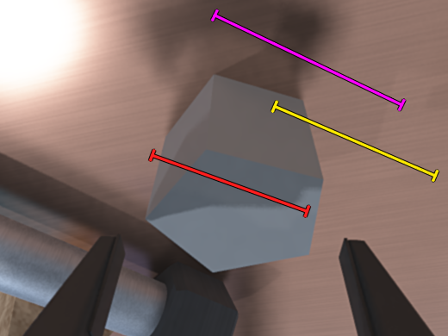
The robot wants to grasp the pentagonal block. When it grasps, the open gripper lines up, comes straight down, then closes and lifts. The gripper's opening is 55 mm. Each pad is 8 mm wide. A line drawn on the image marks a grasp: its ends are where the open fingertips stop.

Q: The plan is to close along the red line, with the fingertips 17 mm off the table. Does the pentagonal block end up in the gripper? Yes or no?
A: Yes
